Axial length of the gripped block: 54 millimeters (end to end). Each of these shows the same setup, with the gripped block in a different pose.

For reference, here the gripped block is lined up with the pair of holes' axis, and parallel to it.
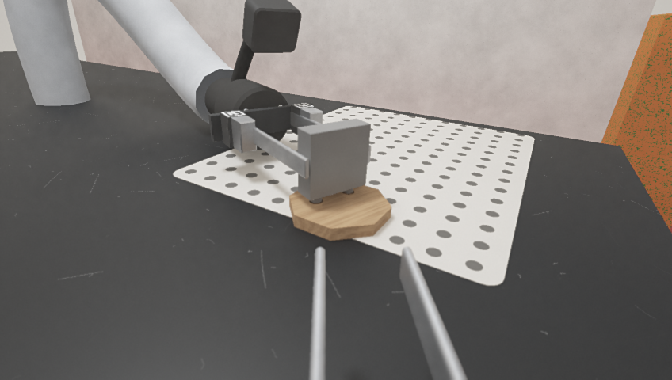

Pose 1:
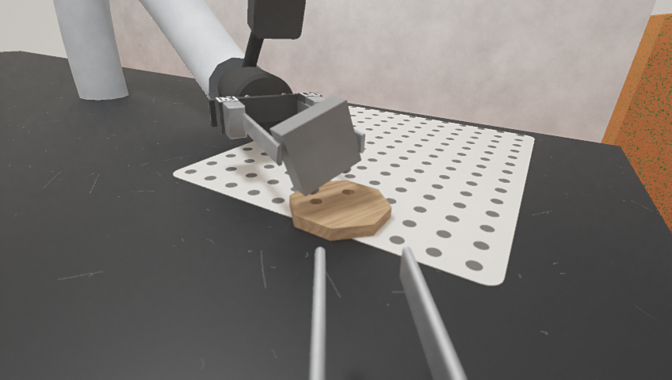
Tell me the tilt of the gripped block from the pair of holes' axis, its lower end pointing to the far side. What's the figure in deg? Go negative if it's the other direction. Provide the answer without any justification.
11
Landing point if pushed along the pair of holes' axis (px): [329, 198]
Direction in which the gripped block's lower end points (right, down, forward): [0.25, 0.77, 0.59]

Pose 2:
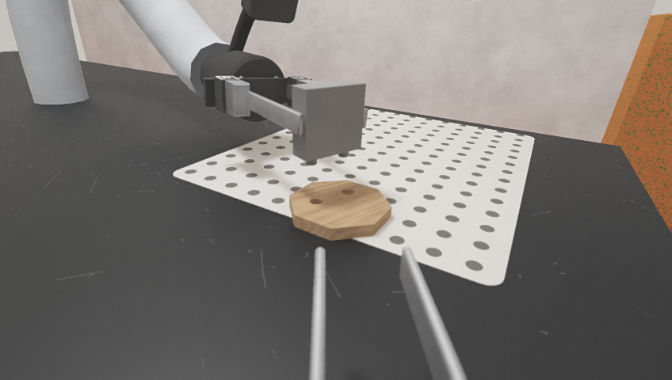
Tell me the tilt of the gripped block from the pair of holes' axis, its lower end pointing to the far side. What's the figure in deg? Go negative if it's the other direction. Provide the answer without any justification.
0
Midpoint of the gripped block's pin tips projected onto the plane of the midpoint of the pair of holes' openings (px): [326, 191]
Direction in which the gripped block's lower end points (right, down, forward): [-0.04, 0.90, 0.44]

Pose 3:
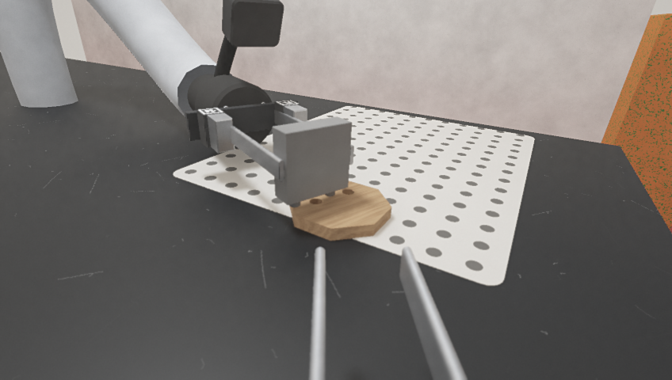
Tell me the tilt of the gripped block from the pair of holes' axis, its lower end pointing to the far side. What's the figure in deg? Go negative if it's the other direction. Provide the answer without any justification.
0
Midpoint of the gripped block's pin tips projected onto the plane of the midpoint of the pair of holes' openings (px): [312, 205]
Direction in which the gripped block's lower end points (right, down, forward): [-0.04, 0.90, 0.44]
